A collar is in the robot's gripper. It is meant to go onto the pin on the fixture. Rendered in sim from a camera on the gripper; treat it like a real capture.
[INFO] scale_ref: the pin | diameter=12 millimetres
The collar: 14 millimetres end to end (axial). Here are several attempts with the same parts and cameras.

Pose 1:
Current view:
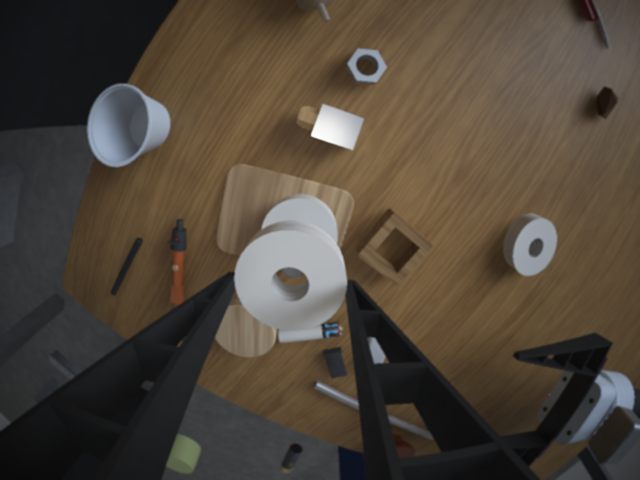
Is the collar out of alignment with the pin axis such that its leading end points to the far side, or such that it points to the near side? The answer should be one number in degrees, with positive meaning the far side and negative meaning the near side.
0
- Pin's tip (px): (293,267)

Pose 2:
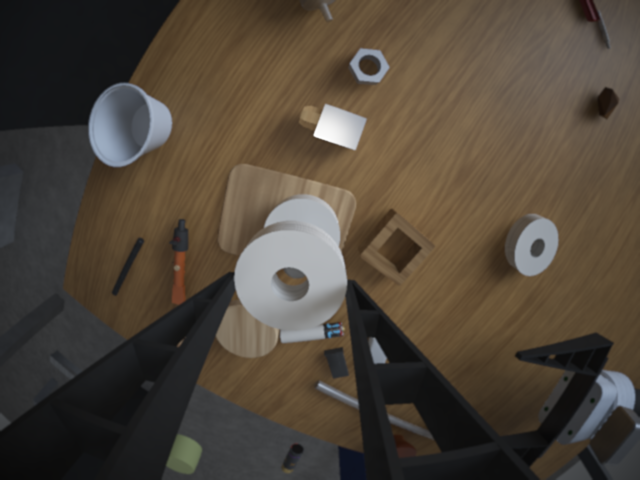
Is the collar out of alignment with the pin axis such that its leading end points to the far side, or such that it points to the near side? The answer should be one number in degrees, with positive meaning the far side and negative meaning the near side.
0
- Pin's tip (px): (296,267)
